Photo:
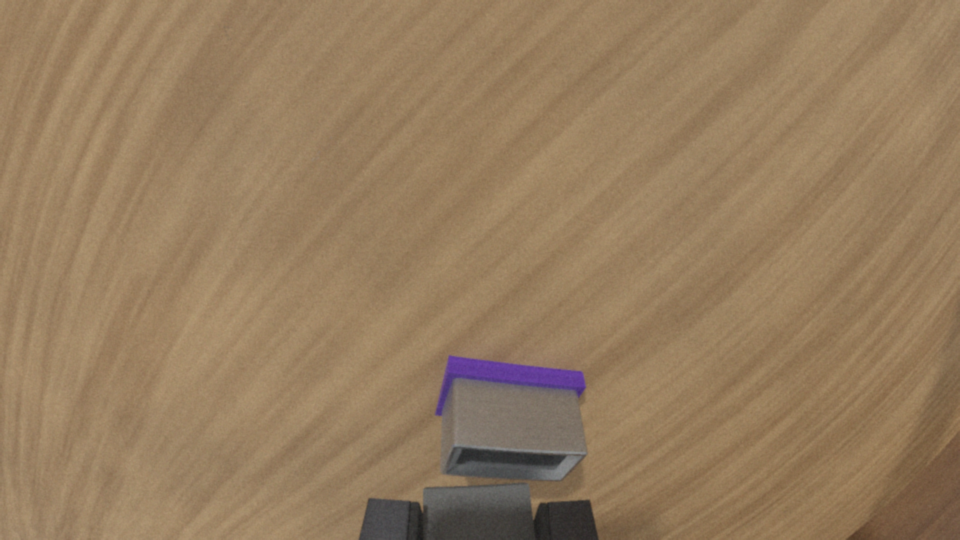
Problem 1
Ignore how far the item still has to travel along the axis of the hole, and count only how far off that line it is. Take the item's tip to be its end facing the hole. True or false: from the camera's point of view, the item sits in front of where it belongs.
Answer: False

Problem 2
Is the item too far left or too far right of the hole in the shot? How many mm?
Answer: Left, 9.0 mm

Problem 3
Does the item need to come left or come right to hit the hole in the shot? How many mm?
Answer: Right, 9.0 mm

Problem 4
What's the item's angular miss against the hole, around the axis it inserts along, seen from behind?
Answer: 13 degrees counterclockwise

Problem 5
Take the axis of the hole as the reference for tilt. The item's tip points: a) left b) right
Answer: a

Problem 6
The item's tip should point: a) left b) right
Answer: b
